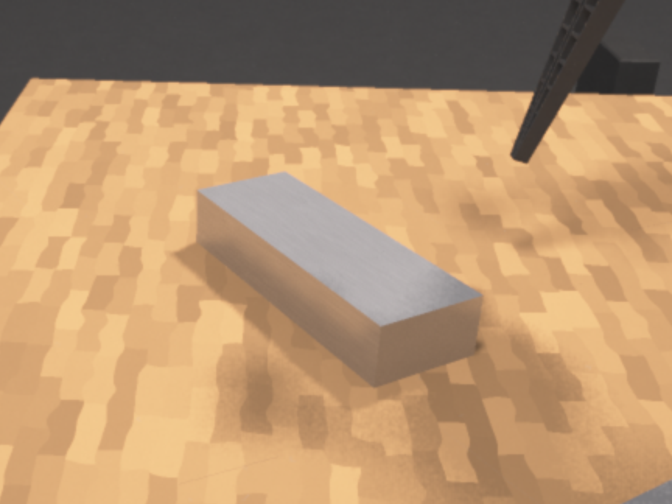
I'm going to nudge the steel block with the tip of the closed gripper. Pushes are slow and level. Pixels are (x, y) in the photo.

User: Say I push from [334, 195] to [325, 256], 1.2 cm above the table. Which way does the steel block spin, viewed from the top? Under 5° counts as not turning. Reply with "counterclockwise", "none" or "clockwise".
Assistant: counterclockwise
